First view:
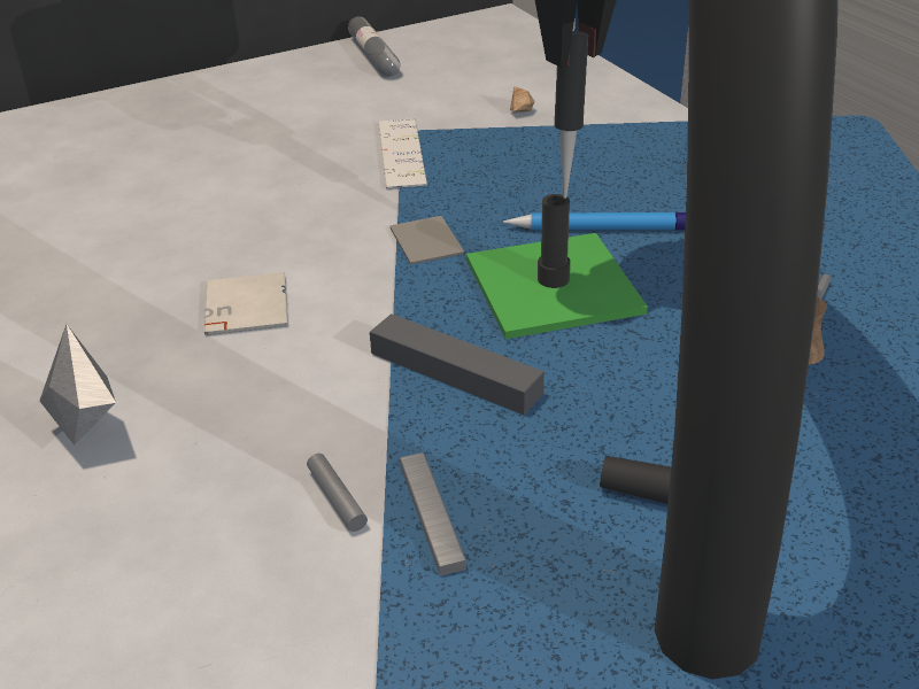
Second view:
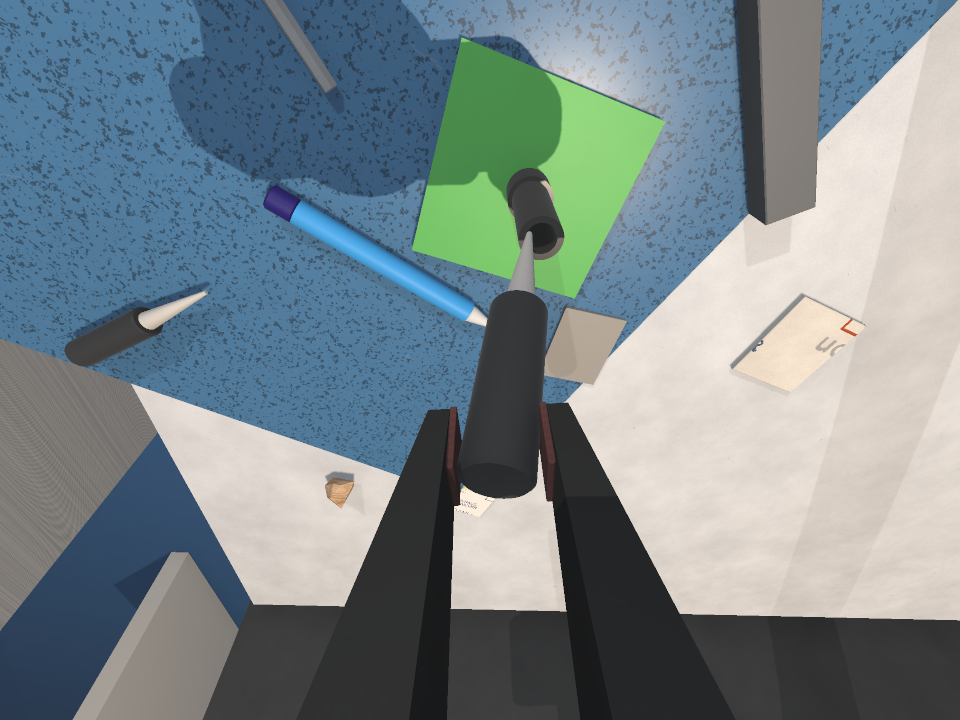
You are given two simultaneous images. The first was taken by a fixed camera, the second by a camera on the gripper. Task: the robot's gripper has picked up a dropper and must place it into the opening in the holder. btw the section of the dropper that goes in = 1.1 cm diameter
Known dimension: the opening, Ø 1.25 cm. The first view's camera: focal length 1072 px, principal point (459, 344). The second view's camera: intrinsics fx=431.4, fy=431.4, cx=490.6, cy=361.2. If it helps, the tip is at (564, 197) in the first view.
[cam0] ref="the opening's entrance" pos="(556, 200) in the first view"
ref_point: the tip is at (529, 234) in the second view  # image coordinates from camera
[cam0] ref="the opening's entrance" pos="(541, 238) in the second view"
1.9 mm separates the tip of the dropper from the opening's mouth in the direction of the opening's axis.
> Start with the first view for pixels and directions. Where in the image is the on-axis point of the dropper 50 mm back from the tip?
(568, 119)
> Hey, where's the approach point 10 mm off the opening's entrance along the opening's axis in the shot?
(556, 186)
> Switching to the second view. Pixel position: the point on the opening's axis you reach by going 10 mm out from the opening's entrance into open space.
(544, 249)
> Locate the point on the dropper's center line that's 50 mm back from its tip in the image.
(517, 322)
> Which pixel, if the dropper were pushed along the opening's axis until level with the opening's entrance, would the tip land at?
(528, 232)
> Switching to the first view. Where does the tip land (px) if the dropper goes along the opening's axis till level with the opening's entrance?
(564, 200)
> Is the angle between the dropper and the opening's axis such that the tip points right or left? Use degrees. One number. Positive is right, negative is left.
-1
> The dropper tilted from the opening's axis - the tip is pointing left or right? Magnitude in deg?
left, 1 deg
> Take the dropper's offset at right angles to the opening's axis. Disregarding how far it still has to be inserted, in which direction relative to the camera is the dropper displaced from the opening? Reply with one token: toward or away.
away
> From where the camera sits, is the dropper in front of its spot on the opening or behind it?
behind
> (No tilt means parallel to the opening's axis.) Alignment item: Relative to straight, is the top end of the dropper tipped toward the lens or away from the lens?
The top end is tipped 13° away from the lens.
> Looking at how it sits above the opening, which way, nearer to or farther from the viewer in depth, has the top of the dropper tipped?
Away from the viewer
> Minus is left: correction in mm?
-5.5 mm
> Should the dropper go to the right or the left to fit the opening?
It should go to the left.
